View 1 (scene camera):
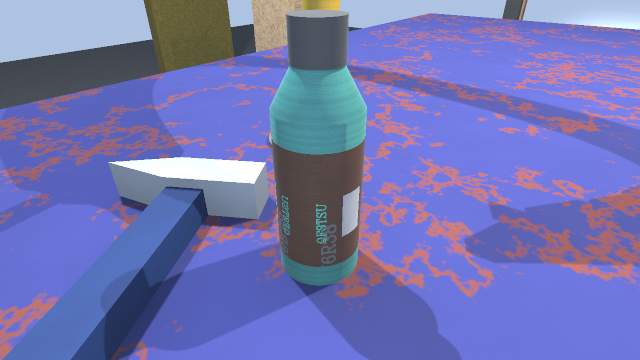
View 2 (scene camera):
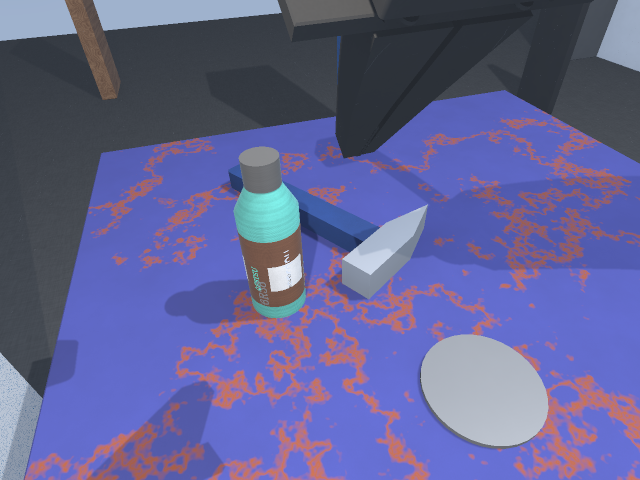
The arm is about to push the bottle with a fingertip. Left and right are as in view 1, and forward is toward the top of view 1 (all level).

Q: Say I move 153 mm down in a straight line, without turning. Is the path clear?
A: Yes
